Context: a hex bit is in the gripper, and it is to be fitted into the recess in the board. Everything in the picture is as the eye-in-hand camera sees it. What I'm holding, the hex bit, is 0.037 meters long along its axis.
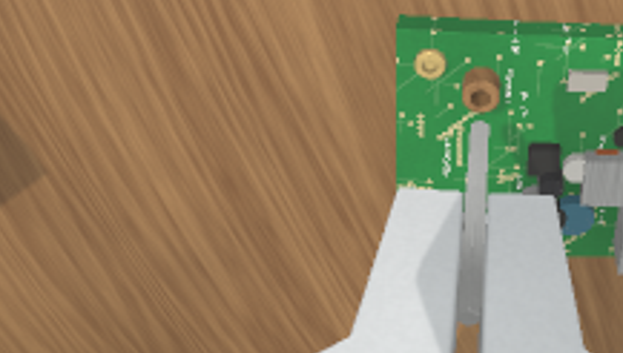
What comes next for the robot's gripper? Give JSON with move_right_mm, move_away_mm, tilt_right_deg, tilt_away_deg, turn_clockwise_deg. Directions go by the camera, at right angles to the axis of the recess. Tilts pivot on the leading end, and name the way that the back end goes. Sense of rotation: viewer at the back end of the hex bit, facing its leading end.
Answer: {"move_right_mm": -0.1, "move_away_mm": 0.0, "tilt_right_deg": 0, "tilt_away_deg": 0, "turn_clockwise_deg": 0}

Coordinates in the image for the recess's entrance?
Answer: (480, 98)

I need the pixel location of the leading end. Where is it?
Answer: (479, 127)

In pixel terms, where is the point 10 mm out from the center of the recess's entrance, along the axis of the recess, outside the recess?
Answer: (478, 136)

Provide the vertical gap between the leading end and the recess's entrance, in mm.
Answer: 8 mm

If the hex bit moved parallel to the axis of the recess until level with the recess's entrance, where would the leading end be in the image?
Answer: (481, 98)
